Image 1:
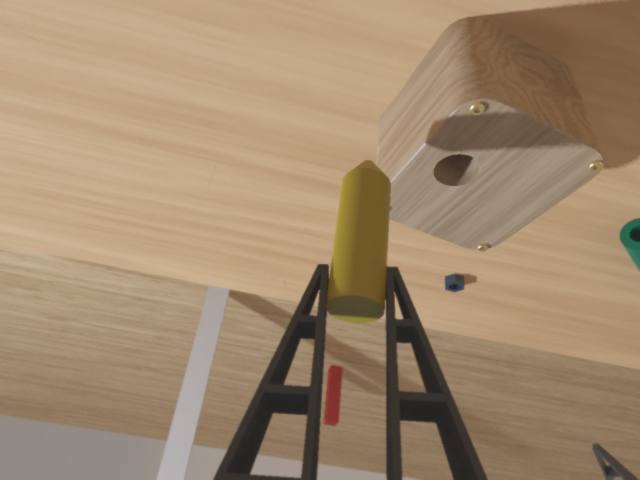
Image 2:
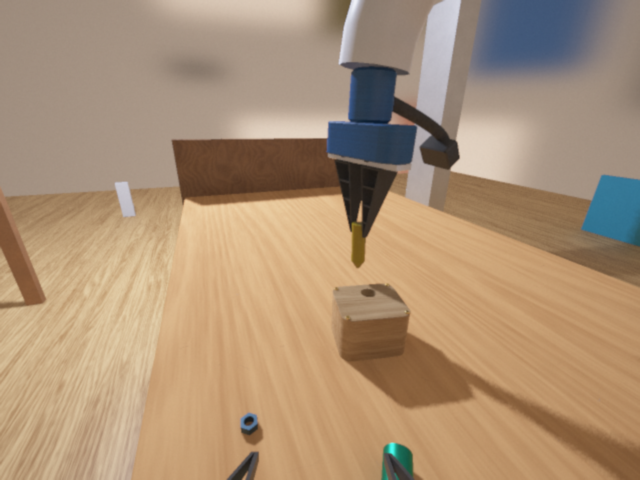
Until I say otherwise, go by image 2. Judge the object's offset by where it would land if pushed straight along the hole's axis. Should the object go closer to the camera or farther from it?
Closer
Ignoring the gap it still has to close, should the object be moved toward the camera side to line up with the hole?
Yes
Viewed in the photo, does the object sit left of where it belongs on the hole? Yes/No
Yes
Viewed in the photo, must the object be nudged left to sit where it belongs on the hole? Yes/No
No
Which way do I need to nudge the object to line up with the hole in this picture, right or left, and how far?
Right, 14.3 mm
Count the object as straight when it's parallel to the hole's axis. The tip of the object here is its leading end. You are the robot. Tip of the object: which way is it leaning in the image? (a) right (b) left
a
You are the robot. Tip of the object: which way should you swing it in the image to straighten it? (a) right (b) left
b
